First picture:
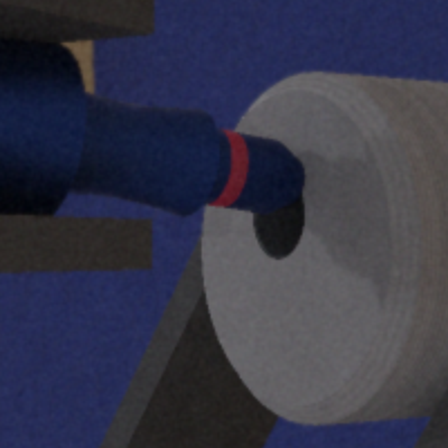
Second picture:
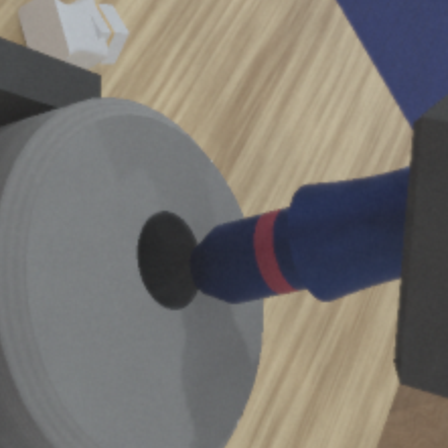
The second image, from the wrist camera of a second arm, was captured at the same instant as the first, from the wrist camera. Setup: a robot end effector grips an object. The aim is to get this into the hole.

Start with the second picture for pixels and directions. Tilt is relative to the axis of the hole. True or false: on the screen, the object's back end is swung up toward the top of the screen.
True
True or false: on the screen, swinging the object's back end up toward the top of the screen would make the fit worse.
True
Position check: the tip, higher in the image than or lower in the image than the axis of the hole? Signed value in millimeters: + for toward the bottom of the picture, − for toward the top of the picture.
+1.4
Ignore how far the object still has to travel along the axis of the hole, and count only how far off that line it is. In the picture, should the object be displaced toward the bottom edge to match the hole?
No
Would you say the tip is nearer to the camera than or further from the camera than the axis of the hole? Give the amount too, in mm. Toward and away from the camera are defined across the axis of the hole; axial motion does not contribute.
4.2 mm further
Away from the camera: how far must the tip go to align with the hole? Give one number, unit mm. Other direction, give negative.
-4.2
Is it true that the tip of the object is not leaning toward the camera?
No
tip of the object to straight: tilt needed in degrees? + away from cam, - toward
+6.2°
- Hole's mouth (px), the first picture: (278, 215)
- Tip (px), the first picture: (290, 180)
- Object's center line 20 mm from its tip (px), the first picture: (121, 150)
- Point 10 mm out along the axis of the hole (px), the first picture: (197, 213)
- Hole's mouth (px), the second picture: (170, 260)
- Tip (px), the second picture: (204, 270)
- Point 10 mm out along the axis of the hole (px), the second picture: (256, 244)
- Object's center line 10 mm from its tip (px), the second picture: (295, 248)
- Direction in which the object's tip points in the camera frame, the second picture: [-0.80, 0.11, 0.60]
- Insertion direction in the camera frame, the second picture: [-0.74, 0.04, 0.67]
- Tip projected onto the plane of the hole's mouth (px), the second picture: (200, 270)
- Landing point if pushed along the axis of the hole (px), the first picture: (294, 181)
